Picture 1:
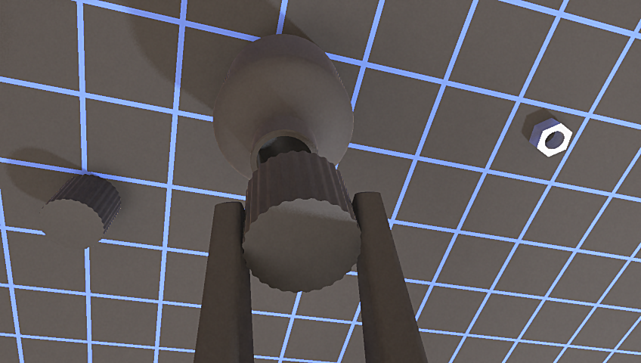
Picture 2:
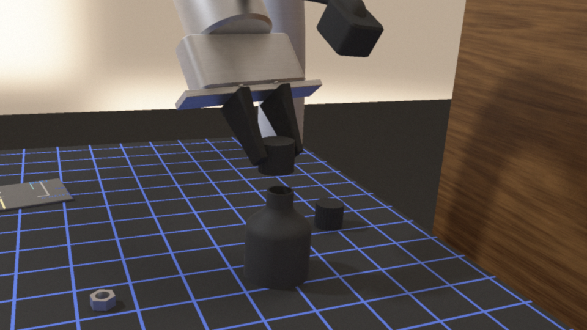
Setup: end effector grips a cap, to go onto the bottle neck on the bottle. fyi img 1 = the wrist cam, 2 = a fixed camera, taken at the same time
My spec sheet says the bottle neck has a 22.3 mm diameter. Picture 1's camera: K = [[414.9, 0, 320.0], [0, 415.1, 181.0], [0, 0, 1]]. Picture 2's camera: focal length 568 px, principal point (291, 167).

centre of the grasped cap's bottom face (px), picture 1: (296, 195)
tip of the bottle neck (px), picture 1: (284, 162)
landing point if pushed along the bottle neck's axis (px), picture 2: (275, 189)
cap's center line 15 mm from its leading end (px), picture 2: (276, 152)
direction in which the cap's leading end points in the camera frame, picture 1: [-0.12, -0.50, 0.86]
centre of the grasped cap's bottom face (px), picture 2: (276, 170)
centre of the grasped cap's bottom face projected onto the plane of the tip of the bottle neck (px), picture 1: (294, 169)
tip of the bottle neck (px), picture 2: (280, 190)
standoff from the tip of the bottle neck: 16.4 mm
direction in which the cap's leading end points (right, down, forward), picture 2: [-0.01, 0.95, 0.31]
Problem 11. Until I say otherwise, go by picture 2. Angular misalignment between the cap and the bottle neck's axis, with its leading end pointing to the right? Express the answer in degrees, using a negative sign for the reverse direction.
2.5
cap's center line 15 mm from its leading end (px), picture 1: (300, 225)
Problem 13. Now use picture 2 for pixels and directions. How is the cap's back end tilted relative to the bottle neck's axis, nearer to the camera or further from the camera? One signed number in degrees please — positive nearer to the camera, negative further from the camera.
-0.1
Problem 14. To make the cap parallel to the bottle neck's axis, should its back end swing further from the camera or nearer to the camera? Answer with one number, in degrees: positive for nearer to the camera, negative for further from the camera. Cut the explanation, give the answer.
0.1
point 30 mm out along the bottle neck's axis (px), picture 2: (282, 154)
